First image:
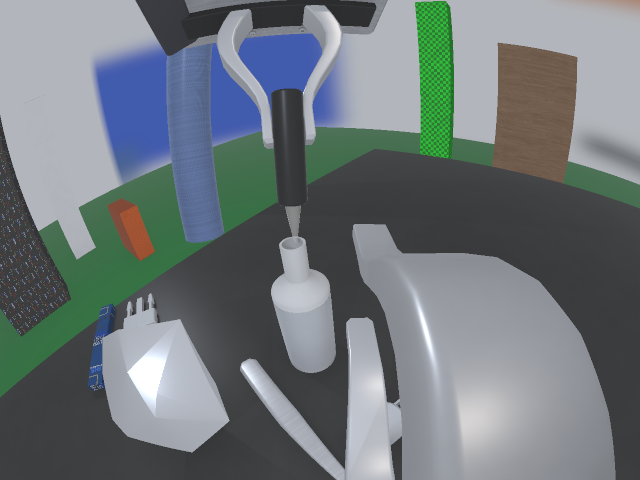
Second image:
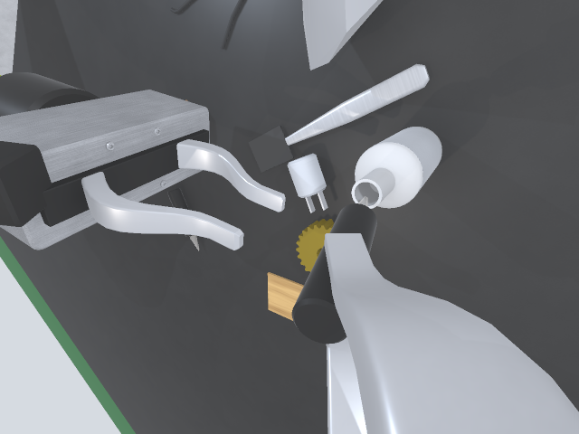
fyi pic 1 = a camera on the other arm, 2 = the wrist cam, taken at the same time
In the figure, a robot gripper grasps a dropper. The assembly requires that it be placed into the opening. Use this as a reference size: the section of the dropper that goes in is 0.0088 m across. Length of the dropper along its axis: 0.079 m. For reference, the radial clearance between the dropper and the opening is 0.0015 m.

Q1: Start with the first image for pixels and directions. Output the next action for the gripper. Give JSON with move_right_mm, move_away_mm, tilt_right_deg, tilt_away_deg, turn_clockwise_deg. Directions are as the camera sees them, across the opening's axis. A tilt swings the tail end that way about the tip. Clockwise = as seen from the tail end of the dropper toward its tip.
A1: {"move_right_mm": -1.8, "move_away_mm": 0.0, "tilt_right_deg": -5, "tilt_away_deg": -11, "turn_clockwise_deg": 0}
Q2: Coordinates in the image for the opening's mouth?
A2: (292, 243)
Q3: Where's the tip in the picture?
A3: (295, 242)
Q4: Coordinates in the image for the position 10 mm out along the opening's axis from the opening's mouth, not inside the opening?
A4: (289, 227)
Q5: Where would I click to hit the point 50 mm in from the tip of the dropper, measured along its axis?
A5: (289, 148)
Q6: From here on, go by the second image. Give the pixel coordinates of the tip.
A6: (365, 198)
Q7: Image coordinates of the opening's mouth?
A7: (366, 194)
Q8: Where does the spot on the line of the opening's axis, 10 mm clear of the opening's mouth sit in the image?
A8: (358, 200)
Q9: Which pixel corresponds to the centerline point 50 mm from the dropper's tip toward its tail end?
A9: (342, 260)
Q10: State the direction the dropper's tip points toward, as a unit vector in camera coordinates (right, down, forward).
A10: [0.35, -0.46, 0.81]
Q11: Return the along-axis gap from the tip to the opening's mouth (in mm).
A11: 0 mm
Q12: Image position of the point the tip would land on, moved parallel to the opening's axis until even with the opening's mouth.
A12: (365, 197)
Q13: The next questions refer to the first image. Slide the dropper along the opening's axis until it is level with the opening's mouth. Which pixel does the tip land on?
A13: (295, 242)
